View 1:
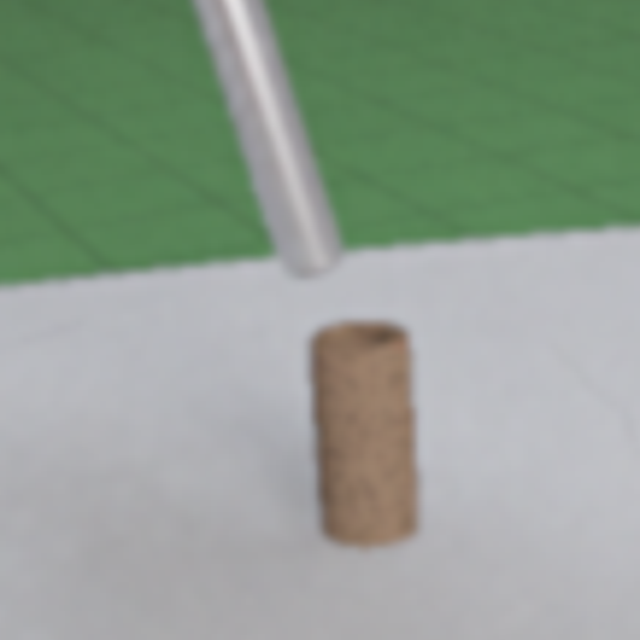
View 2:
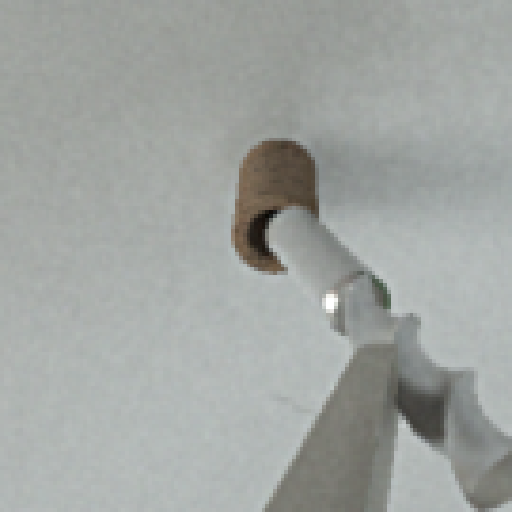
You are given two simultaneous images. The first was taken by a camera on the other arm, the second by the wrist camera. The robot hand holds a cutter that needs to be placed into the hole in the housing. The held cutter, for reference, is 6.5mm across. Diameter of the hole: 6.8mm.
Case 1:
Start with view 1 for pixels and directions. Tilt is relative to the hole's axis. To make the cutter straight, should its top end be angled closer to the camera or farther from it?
It should be angled closer to the camera.
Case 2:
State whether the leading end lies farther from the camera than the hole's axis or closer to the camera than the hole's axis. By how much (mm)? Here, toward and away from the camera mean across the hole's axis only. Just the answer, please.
1 mm farther
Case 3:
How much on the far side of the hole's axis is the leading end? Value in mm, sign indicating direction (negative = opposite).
1
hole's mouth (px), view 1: (359, 335)
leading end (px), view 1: (316, 270)
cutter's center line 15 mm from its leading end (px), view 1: (272, 135)
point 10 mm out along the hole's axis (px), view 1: (353, 244)
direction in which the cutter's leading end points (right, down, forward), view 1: [0.29, 0.88, 0.38]
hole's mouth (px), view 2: (275, 235)
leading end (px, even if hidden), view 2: (293, 232)
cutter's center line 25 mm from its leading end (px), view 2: (335, 279)
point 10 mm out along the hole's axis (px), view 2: (273, 267)
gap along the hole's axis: 7 mm
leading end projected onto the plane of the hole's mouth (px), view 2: (293, 210)
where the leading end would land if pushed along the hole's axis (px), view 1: (321, 335)
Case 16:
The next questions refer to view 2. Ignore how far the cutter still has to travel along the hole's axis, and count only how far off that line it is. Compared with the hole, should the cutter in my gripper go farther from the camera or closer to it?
It should go farther from the camera.
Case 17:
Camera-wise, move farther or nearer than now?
Farther
